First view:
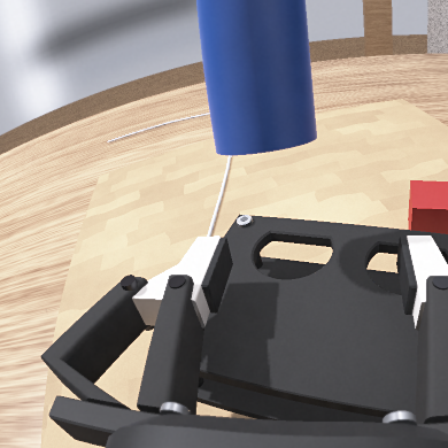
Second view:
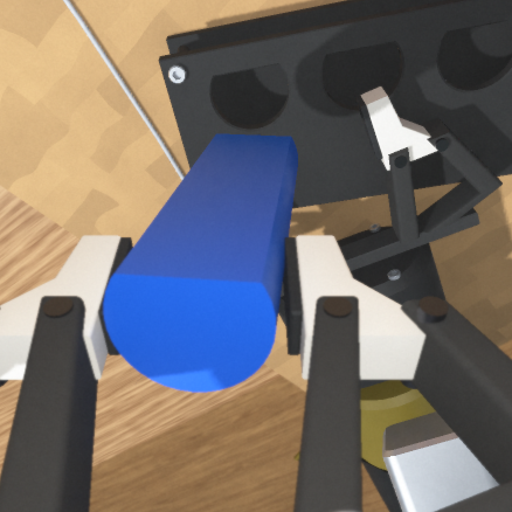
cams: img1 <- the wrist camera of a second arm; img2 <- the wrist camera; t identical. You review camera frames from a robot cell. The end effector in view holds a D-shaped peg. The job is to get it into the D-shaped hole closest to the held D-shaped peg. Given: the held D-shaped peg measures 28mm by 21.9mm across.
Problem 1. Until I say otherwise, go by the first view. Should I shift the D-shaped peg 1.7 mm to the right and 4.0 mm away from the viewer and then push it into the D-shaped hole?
No. Swing the D-shaped peg's tail end 3 degrees to the left and 14 degrees toward the viewer, pivoting on its leading end. Twist it 11 degrees anticlockwise, as seen from its tail end. Then make that move, and slide it straight in.

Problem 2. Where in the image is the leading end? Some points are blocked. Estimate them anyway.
[266, 142]

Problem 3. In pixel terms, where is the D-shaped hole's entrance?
[292, 249]

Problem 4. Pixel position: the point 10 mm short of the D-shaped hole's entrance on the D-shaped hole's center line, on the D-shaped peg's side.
[288, 226]

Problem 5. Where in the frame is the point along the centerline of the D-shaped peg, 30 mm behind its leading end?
[254, 34]

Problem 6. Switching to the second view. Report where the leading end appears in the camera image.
[253, 160]

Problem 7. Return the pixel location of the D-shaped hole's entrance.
[250, 93]

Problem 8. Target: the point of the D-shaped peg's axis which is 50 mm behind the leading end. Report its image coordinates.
[229, 219]

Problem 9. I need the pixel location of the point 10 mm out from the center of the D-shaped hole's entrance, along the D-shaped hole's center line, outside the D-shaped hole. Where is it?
[250, 104]

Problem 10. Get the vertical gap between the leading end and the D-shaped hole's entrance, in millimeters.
42.8 mm

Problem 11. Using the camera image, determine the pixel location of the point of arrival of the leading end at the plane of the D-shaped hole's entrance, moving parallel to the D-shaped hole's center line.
[253, 104]

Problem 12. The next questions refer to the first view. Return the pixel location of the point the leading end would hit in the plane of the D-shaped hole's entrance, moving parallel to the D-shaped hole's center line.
[288, 257]

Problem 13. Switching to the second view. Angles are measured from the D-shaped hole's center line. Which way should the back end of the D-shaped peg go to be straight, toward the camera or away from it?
Away from the camera, by 13°.

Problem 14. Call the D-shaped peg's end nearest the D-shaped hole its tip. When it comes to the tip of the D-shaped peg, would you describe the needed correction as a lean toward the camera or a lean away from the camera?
Toward
